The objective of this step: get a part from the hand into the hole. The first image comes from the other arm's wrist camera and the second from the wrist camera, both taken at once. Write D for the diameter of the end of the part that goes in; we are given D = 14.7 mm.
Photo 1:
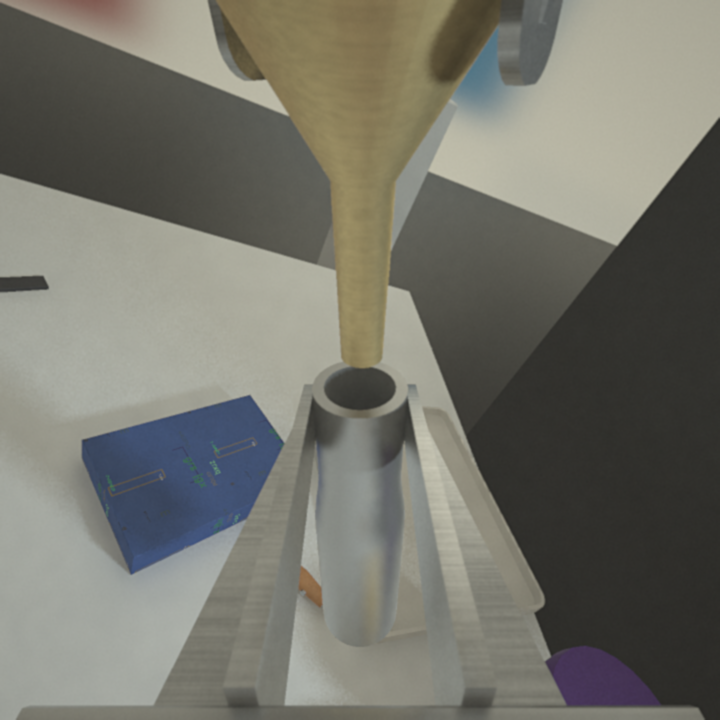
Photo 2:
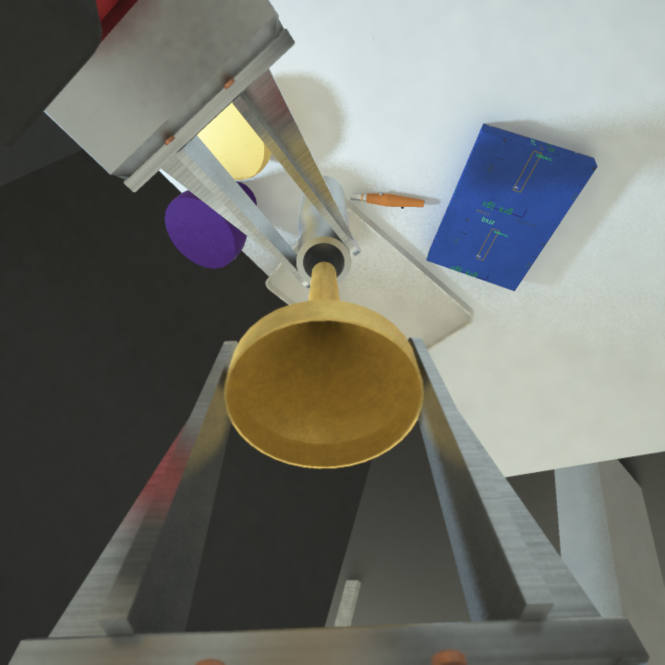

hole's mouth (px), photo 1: [359, 386]
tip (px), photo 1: [361, 355]
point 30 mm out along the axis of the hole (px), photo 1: [359, 293]
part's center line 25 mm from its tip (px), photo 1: [362, 272]
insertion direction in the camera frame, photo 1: [0.00, 0.83, 0.56]
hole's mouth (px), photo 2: [323, 263]
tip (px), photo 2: [324, 273]
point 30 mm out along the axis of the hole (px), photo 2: [324, 289]
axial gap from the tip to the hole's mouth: 1.03 cm
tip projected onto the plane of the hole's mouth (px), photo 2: [323, 264]
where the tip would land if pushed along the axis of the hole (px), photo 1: [361, 384]
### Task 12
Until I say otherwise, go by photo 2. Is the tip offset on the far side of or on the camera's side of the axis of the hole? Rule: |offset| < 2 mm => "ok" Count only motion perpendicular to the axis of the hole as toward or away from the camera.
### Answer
ok
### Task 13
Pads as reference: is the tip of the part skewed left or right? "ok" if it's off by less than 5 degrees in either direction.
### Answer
ok
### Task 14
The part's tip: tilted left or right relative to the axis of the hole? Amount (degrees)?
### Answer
0 degrees
